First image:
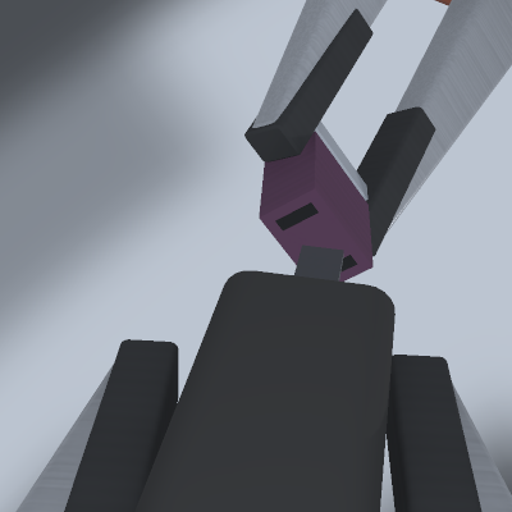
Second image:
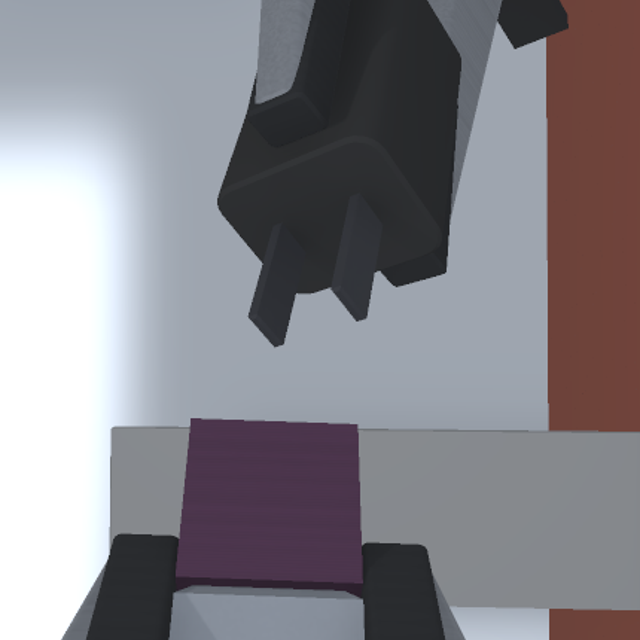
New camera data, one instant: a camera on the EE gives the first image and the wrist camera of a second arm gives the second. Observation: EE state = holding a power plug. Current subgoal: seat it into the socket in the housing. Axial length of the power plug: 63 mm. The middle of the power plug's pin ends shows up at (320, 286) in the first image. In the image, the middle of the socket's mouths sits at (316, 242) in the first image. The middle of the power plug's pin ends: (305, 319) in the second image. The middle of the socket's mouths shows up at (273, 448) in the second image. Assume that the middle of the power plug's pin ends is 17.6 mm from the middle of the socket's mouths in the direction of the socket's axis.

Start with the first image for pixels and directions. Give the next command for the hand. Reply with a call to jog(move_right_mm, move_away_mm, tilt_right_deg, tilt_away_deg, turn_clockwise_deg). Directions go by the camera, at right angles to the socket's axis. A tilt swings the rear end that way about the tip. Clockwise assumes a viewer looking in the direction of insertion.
jog(-0.6, 4.6, 7, 7, -35)

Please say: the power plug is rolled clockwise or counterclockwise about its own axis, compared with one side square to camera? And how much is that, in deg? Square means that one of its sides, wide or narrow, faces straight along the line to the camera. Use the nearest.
Counterclockwise, 7°
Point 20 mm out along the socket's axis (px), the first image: (316, 320)
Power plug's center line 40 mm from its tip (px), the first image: (279, 473)
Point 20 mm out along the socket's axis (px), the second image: (277, 319)
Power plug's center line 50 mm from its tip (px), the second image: (357, 94)
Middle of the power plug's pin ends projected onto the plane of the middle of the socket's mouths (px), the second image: (304, 435)
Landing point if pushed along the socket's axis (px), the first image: (320, 220)

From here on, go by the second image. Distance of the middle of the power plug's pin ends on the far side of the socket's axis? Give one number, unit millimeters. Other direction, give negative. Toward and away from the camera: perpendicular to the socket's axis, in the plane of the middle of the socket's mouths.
-3

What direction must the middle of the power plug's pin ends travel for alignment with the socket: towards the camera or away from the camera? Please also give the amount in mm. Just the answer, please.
Away, 3 mm

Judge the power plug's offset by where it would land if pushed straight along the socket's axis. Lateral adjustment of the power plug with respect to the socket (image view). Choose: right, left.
Left

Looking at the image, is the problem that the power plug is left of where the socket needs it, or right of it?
It's right of it.
